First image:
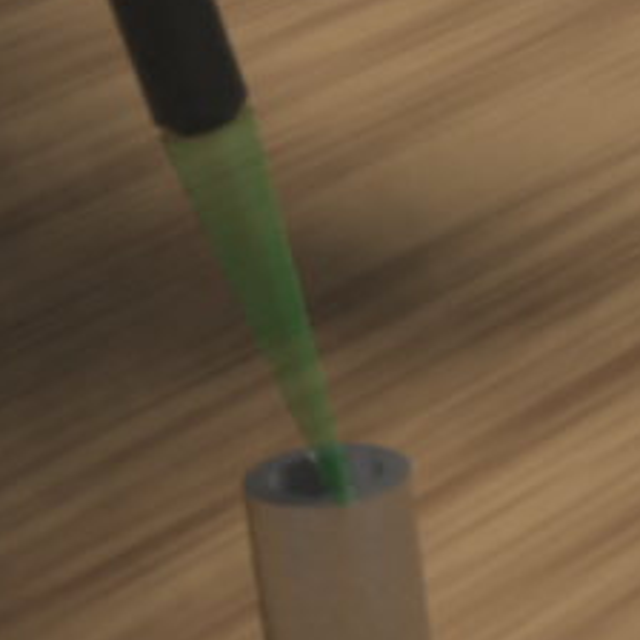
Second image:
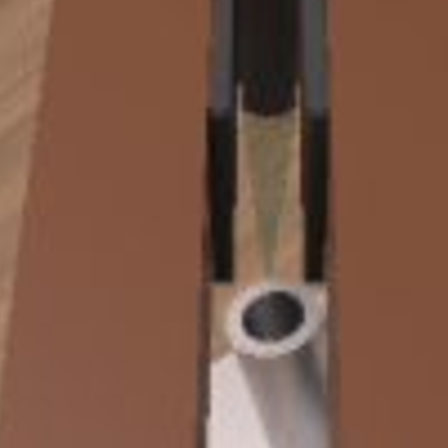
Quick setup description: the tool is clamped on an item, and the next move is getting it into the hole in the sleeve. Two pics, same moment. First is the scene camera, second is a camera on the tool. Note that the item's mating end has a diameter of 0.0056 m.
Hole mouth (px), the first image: [326, 474]
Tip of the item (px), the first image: [345, 504]
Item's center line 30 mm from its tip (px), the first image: [184, 62]
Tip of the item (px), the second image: [268, 273]
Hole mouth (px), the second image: [273, 316]
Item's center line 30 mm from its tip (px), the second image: [268, 75]
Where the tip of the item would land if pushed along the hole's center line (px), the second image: [269, 274]
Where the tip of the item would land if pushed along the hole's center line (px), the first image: [345, 508]
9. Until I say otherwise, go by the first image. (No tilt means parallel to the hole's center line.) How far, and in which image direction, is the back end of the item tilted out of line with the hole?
11° to the left
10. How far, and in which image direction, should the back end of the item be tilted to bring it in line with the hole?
11° to the right
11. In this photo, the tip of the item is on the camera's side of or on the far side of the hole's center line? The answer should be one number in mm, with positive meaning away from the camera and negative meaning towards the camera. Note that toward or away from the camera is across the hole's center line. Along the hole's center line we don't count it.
-6.0
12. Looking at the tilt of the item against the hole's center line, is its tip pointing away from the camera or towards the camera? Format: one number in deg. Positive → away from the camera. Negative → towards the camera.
2
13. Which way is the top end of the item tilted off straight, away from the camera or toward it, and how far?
Toward the camera, 2 degrees
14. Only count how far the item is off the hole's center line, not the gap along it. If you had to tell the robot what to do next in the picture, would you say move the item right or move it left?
I'd say move it left.
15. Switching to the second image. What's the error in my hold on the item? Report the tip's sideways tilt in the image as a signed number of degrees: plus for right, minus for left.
-11°
